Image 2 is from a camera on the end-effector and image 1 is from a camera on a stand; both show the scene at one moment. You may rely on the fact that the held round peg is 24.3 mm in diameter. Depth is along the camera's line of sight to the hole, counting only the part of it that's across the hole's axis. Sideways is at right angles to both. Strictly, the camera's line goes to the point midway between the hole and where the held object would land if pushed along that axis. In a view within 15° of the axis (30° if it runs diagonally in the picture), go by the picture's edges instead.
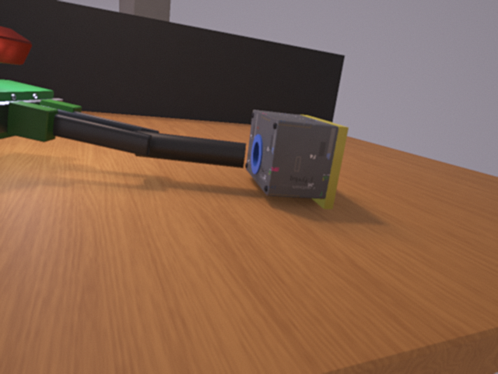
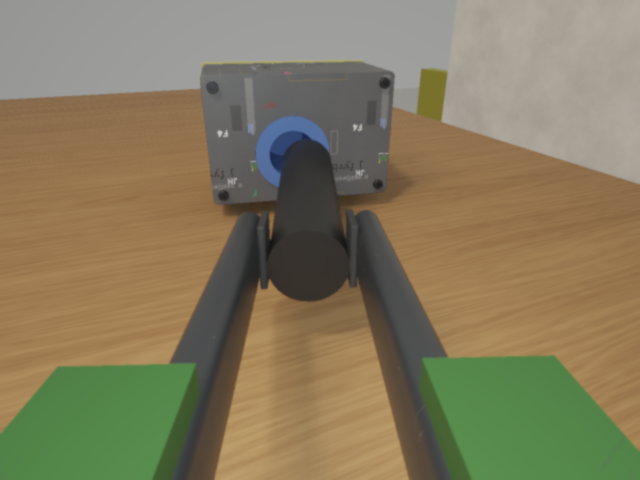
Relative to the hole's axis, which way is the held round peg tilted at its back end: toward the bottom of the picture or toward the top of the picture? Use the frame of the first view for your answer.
Up
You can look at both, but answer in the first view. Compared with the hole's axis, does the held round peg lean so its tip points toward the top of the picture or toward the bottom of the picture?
Down
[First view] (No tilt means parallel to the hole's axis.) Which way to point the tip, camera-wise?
Away from the camera.
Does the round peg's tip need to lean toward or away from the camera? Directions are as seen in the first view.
It needs to lean away from the camera.
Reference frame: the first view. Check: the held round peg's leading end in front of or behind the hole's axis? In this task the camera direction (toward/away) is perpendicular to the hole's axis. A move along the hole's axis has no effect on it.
In front
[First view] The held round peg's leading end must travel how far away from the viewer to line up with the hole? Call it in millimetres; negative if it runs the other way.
4.6
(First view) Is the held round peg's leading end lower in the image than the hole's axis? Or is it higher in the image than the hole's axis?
Lower
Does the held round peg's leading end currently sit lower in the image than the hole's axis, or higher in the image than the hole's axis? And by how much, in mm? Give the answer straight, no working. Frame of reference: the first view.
Lower, 2.3 mm
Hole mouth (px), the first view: (255, 154)
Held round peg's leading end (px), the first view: (244, 155)
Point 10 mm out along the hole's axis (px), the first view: (245, 153)
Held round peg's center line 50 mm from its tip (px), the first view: (192, 149)
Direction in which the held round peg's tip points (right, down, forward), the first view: [0.99, 0.11, 0.06]
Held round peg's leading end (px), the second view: (306, 163)
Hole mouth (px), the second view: (293, 154)
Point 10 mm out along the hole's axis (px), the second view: (296, 159)
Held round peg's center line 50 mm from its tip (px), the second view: (307, 201)
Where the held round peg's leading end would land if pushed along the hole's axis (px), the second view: (302, 156)
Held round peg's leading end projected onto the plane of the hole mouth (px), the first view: (256, 156)
